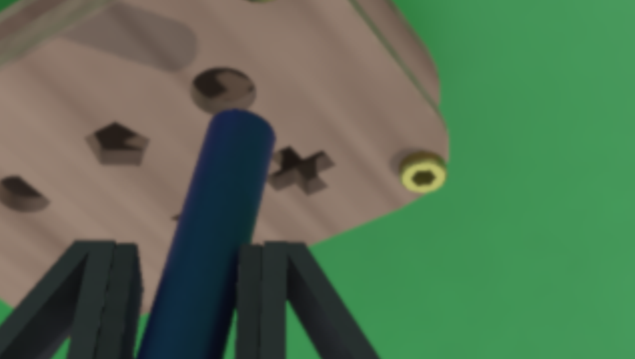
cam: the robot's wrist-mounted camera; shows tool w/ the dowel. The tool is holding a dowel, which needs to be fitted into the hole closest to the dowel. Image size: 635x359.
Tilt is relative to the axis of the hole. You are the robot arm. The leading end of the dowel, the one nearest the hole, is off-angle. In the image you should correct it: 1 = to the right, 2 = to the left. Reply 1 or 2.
2
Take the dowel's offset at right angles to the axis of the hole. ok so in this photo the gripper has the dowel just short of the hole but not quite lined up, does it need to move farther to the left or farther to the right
farther to the left
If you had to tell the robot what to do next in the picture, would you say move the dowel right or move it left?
I'd say move it left.
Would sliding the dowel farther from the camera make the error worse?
No
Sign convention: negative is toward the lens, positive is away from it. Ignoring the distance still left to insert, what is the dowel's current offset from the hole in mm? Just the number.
-2.7
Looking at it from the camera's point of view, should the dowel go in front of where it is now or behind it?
behind
